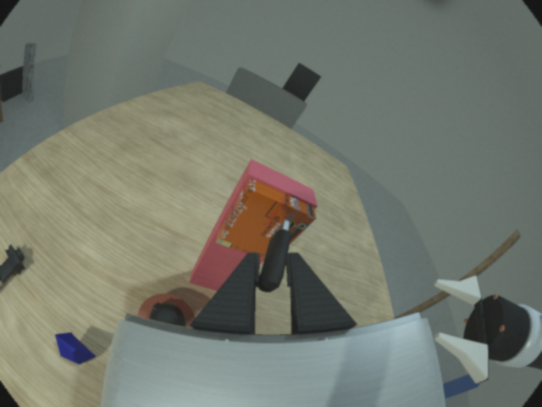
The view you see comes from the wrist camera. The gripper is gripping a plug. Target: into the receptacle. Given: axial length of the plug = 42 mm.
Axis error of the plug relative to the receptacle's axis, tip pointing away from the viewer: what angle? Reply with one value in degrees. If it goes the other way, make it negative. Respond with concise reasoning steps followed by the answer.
Tip at (282, 226)
30 mm back along its center line: (273, 267)
If it were straight, that would be at (284, 268)
The difference has a component of 1.1 px toward the viewer
At about 0.95 px/mm, that's 1.1 / 0.95 = 1.2 mm
Its rear end leans asin(1.2 / 30) = 2° that way, so its tip points away from the viewer
=> 2

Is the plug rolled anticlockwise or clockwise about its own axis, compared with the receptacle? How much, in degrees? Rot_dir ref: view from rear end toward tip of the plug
1° anticlockwise

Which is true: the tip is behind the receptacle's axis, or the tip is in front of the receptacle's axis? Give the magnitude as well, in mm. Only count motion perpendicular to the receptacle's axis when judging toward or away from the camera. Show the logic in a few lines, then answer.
Tip at (282, 226), receptacle at (286, 227)
Gap along the axis ≈ 1.1 mm
Pushed straight in, it lands at (282, 225)
Its miss has a component of 3.2 px toward the viewer
Scale that way ≈ 1.06 px/mm
Offset = 3.2 / 1.06 = 3.0 mm
=> 3.0 mm in front

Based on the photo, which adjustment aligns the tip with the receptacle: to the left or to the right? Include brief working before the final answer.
Tip at (282, 226), receptacle at (286, 227)
Gap along the axis ≈ 1.1 mm
Pushed straight in, it lands at (282, 225)
Its miss has a component of 3.8 px to the left
Scale that way ≈ 1.59 px/mm
Offset = 3.8 / 1.59 = 2.4 mm
=> Right

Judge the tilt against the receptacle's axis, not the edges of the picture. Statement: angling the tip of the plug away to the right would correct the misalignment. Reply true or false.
false

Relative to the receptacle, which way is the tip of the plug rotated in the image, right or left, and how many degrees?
Right, 11 degrees
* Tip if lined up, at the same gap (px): (286, 229)
